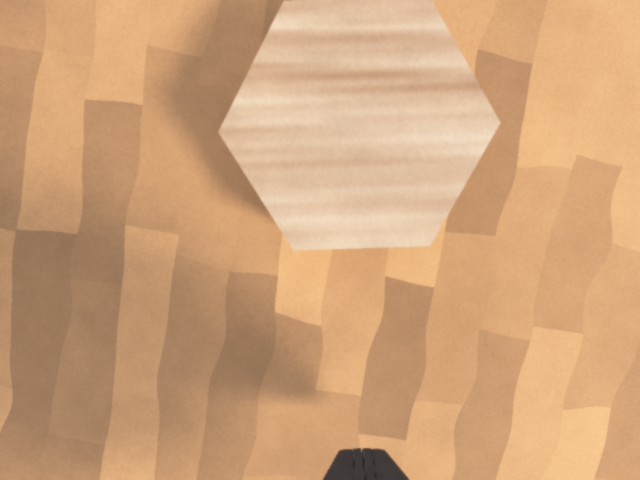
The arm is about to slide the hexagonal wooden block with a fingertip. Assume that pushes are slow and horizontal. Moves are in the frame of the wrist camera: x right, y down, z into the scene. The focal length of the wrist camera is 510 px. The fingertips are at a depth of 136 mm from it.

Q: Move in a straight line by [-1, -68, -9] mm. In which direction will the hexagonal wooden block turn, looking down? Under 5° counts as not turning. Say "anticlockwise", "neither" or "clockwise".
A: neither

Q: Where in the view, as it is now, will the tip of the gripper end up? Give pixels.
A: [361, 196]

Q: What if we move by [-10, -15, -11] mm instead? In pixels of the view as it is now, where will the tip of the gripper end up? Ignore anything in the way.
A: [326, 414]
